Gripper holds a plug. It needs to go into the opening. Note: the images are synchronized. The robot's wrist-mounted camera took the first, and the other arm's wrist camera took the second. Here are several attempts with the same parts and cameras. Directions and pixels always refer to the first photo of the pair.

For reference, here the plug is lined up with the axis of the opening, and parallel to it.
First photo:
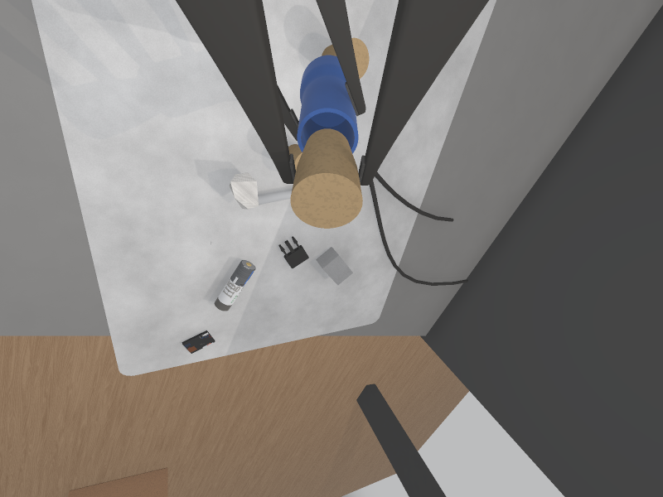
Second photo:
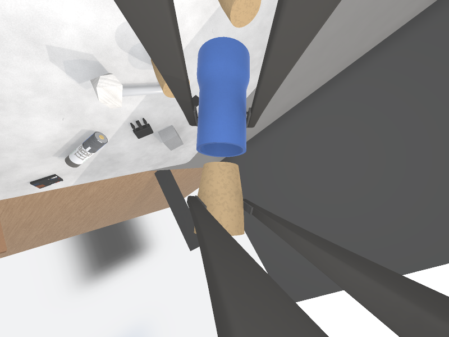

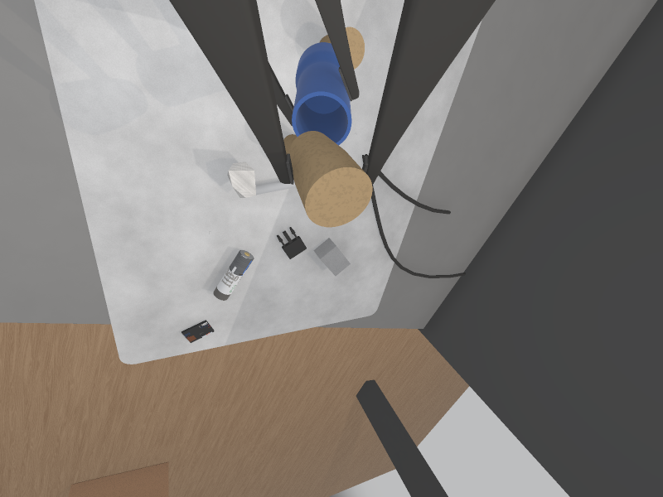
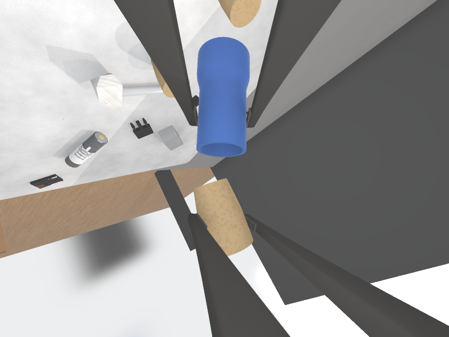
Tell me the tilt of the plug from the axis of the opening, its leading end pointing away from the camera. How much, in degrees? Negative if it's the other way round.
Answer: +5
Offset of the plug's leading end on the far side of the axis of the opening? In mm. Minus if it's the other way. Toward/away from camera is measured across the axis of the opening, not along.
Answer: +5.5
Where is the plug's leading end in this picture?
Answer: (310, 152)

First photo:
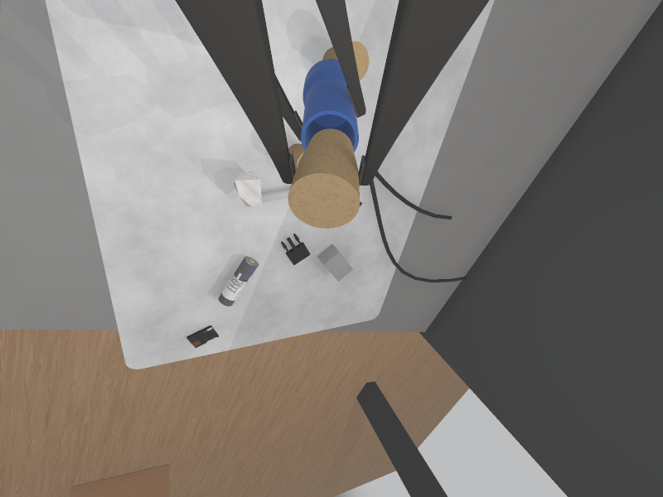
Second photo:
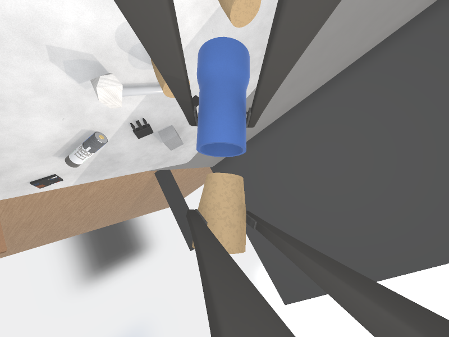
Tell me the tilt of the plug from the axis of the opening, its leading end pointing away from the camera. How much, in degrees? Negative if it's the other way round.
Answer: 0
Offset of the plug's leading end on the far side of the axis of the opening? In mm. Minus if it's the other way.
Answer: -5.3
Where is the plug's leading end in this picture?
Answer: (330, 149)

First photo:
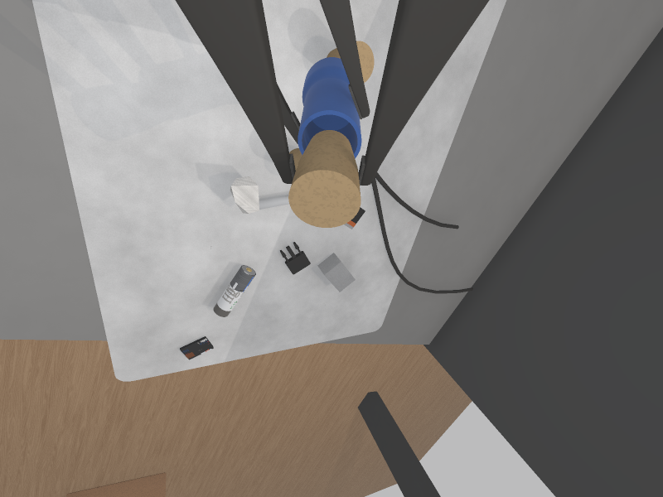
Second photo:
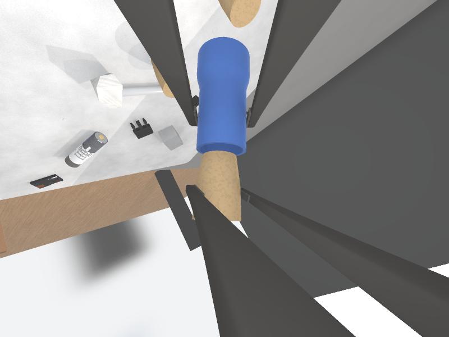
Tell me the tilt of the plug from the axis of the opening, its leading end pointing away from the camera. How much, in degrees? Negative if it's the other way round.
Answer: +1
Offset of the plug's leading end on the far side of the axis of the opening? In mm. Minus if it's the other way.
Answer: +3.3
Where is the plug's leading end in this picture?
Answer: (329, 151)

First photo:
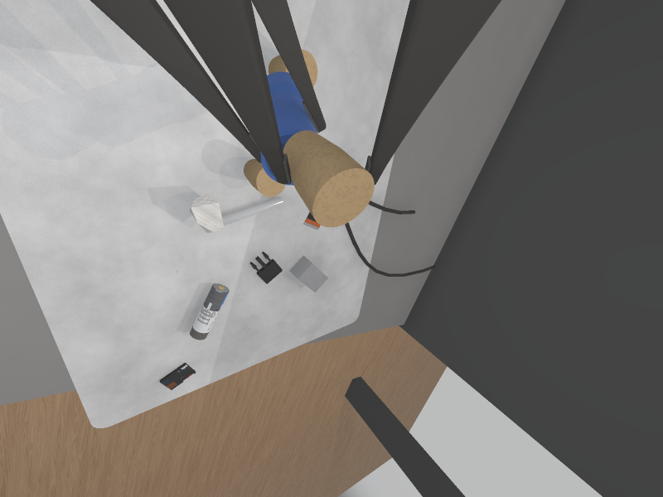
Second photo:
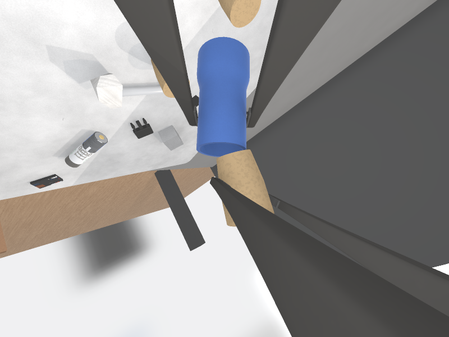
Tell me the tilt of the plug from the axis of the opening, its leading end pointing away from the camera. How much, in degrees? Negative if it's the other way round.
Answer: -2
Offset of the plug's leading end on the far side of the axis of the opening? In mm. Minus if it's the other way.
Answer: -6.3
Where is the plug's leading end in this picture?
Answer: (303, 152)

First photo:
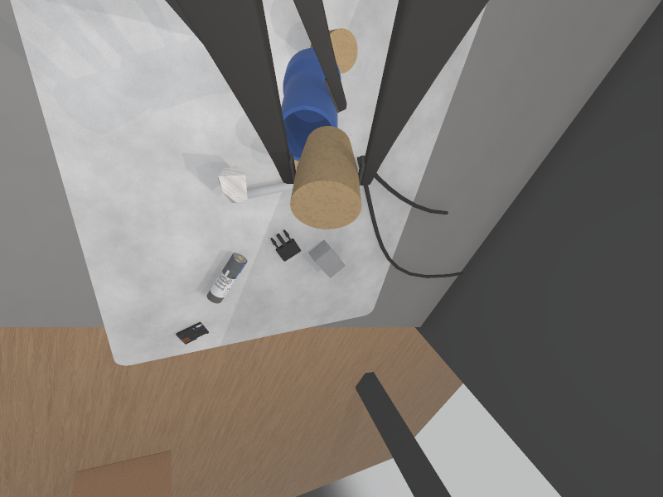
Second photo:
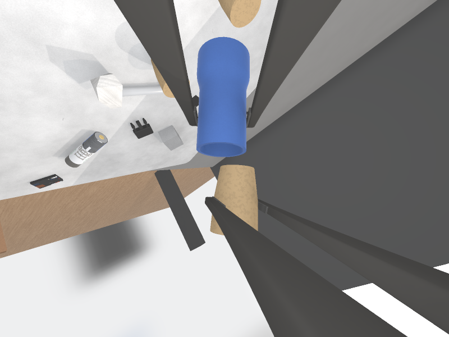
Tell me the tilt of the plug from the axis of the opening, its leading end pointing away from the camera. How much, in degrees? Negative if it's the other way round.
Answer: -4
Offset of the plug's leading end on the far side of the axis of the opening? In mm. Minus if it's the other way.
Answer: -2.5
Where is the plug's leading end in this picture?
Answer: (328, 146)
